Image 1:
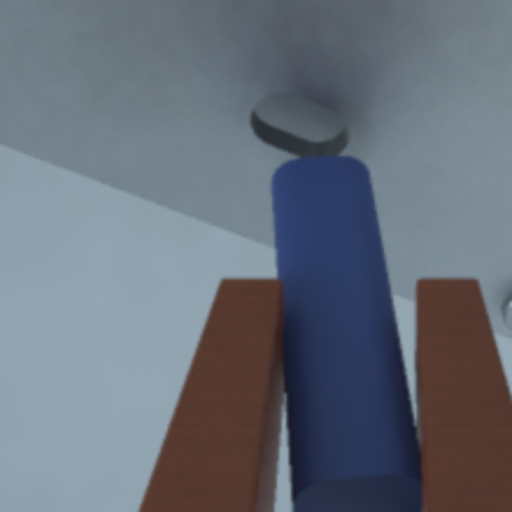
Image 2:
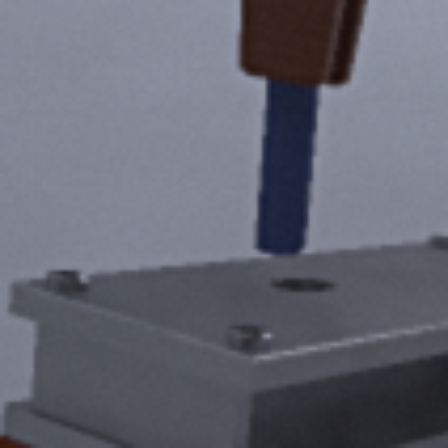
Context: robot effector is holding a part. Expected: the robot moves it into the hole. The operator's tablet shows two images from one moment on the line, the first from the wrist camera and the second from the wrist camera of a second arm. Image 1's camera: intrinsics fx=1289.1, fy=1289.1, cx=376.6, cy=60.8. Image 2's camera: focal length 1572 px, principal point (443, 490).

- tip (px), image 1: (321, 181)
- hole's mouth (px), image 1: (300, 127)
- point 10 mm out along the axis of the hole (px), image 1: (299, 173)
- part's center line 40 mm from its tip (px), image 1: (351, 428)
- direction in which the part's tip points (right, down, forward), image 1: [-0.11, -0.49, 0.86]
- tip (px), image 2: (280, 246)
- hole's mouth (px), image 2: (303, 285)
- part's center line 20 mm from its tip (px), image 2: (291, 118)
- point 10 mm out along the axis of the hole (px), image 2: (310, 223)
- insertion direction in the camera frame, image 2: [-0.14, 0.94, 0.31]
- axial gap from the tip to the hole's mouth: 6.0 mm
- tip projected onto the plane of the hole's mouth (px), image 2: (276, 283)
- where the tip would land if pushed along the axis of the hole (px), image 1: (320, 154)

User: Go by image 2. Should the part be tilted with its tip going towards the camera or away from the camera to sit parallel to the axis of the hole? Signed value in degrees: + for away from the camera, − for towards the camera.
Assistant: -3

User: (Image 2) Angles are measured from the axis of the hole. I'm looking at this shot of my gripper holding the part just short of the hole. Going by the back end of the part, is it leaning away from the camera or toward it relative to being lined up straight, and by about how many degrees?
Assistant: Toward the camera, 3°

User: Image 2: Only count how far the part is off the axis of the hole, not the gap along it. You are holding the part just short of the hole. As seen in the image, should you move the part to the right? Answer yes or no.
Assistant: Yes

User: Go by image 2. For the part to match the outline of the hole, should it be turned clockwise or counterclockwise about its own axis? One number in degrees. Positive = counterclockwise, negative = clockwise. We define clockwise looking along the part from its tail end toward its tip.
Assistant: -27

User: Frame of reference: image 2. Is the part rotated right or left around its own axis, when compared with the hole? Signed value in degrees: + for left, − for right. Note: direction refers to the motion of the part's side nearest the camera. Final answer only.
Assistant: -27

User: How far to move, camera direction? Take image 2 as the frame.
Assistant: 1.6 mm away from the camera.

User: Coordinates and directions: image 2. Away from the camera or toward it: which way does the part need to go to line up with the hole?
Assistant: away

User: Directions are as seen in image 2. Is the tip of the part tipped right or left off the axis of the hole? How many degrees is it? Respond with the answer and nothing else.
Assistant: right, 2 degrees

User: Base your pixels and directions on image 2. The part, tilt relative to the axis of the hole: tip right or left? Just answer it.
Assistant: right
